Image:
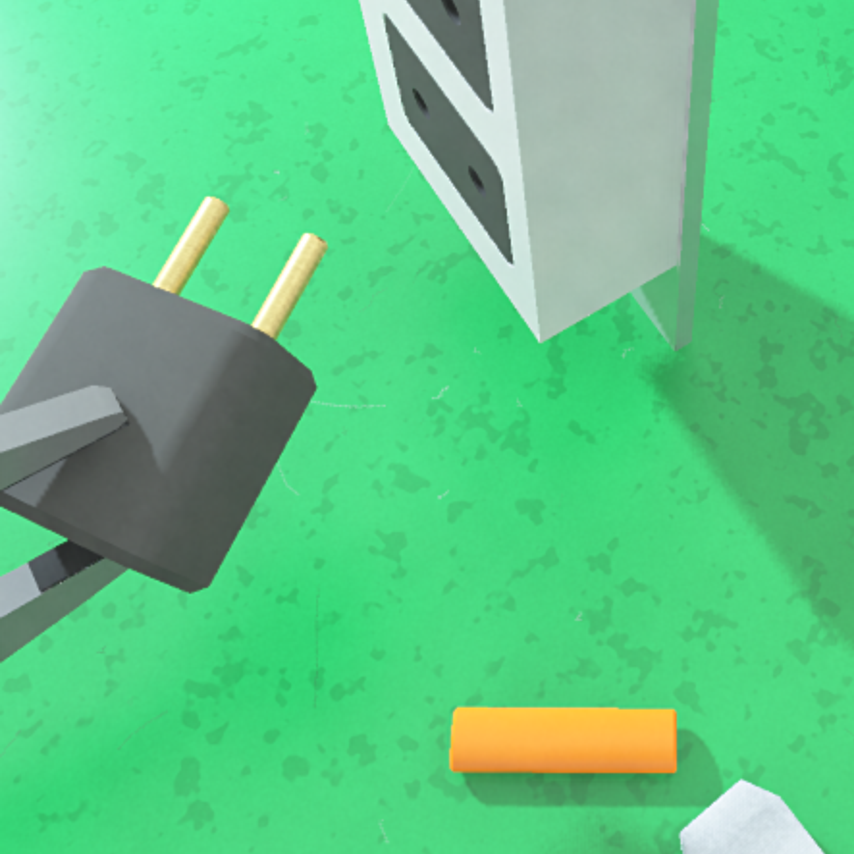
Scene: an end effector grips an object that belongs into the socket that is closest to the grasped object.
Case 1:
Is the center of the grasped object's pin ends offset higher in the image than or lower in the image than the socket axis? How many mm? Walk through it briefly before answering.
Tip at (267, 220), socket at (448, 142)
Gap along the axis ≈ 32.1 mm
Pushed straight in, it lands at (446, 129)
Its miss has a component of 11.9 px toward the top of the picture
Scale that way ≈ 6.03 px/mm
Offset = 11.9 / 6.03 = 2.0 mm
Answer: Higher, 2.0 mm
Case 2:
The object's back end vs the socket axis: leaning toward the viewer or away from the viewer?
Toward
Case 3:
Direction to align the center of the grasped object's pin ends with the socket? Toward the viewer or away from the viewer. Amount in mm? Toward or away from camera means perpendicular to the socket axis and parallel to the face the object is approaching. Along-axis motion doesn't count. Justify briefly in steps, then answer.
Tip at (267, 220), socket at (448, 142)
Gap along the axis ≈ 32.1 mm
Pushed straight in, it lands at (446, 129)
Its miss has a component of 3.5 px toward the viewer
Scale that way ≈ 1.28 px/mm
Offset = 3.5 / 1.28 = 2.7 mm
Answer: Away, 2.7 mm
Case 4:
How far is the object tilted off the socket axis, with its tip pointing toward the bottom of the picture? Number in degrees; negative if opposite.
-33
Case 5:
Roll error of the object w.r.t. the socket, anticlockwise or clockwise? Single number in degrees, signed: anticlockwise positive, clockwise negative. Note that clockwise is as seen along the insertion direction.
4
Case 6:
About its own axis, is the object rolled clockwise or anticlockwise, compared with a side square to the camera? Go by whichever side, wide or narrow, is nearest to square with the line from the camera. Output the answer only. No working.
Anticlockwise
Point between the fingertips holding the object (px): (150, 456)
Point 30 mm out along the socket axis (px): (284, 225)
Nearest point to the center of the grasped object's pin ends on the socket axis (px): (272, 231)
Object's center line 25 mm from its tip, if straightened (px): (115, 296)
